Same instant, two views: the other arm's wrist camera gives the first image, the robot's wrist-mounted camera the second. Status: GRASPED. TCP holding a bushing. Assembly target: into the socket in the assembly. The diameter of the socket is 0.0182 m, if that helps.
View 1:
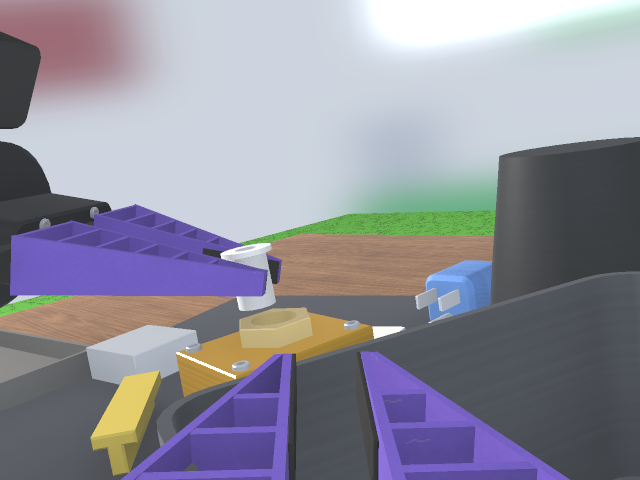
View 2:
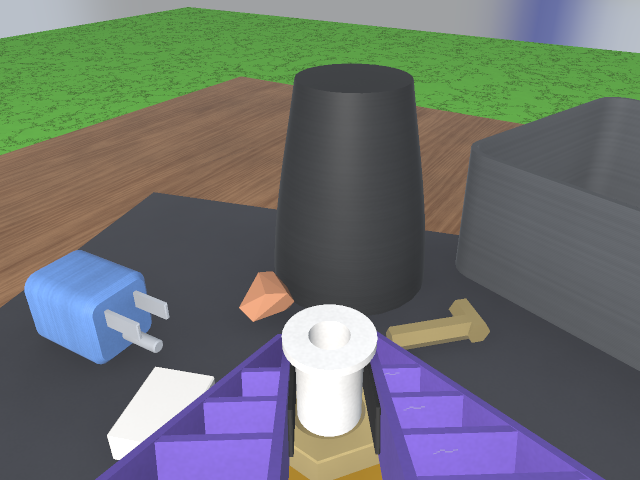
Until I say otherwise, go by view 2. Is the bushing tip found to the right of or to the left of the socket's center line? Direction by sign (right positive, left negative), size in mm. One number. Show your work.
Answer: Bottom at [329, 409], socket at [327, 408]
Gap along the axis ≈ 5.7 mm
Pushed straight in, it lands at [329, 427]
Its miss has a component of 1.6 px right
Scale that way ≈ 4.23 px/mm
Offset = 1.6 / 4.23 = 0.4 mm
Answer: 0.4
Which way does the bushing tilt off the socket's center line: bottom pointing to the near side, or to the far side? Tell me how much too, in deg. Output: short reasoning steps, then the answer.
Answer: Bottom at [329, 409]
20 mm back along its center line: [329, 344]
If it were straight, that would be at [329, 341]
The difference has a component of 2.8 px to the near side
At about 3.17 px/mm, that's 2.8 / 3.17 = 0.9 mm
Its upper end leans asin(0.9 / 20) = 3° that way, so its bottom points to the far side
Answer: far side, 3°
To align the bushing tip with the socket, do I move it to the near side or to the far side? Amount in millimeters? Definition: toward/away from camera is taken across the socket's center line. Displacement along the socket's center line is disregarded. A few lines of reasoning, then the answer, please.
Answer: View 2: bottom at [329, 409], socket at [327, 408]
View 1: bottom at [257, 305], socket at [273, 318]
Let g be the gap along the axis, d the offset away from view 2's camera, and s the offset to the right in view 2
s ≈ 0.4 mm
In view 2 it looks -0.3 mm out along the axis: 0.68 g + 0.73 d = -0.3
In view 1 it looks 6.0 mm out along the axis: 0.97 g - 0.09 d - 0.24 s = 6.0
Solving: g = 5.7 mm, d = -5.8 mm
Answer: far side, 5.8 mm
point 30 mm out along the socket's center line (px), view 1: [261, 242]
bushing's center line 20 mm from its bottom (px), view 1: [247, 255]
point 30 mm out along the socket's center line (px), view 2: [328, 308]
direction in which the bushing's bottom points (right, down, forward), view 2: [0.00, 0.85, 0.53]
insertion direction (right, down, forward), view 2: [0.00, 0.87, 0.49]
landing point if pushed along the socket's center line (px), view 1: [259, 319]
